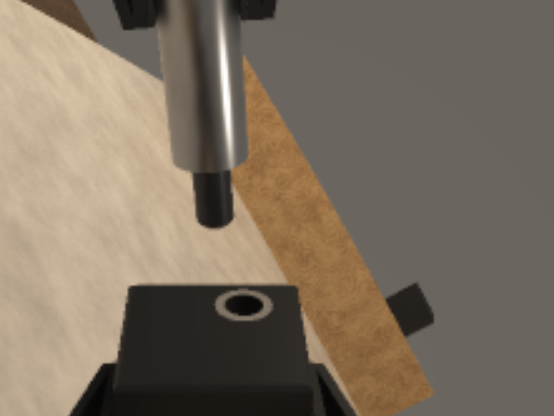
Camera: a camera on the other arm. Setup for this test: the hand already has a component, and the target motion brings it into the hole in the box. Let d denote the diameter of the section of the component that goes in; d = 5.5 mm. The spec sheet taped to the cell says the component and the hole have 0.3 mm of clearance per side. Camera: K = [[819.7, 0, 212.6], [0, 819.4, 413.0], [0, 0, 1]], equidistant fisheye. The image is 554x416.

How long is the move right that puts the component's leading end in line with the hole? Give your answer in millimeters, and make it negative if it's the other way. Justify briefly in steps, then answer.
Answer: Tip at (215, 222), hole at (243, 305)
Gap along the axis ≈ 14.5 mm
Pushed straight in, it lands at (215, 305)
Its miss has a component of 28.4 px left
Scale that way ≈ 6.43 px/mm
Offset = 28.4 / 6.43 = 4.4 mm
Final answer: 4.4
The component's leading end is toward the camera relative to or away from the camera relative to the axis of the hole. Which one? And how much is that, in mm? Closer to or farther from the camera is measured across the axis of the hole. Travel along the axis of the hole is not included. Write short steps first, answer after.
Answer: Tip at (215, 222), hole at (243, 305)
Gap along the axis ≈ 14.5 mm
Pushed straight in, it lands at (215, 305)
Its miss has a component of 0.9 px toward the camera
Scale that way ≈ 3.46 px/mm
Offset = 0.9 / 3.46 = 0.3 mm
Final answer: Toward, 0.3 mm
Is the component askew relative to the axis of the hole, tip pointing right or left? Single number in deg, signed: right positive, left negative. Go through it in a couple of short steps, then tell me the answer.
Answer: Tip at (215, 222)
30 mm back along its center line: (199, 26)
If it were straight, that would be at (215, 21)
The difference has a component of 16.1 px left
At about 7.79 px/mm, that's 16.1 / 7.79 = 2.1 mm
Its rear end leans asin(2.1 / 30) = 4° that way, so its tip points right
Final answer: 4
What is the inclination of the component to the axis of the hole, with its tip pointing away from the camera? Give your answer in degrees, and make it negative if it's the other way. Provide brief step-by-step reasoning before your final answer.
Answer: If it were straight, the component would be seen about 63° from end-on
It's seen about 59° from end-on
Its rear end leans 63 - 59 = 4° toward the camera, so its tip points away from the camera
Final answer: 4
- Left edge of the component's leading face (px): (202, 223)
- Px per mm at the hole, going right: 6.4
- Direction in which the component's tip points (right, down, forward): [0.07, 0.71, 0.70]
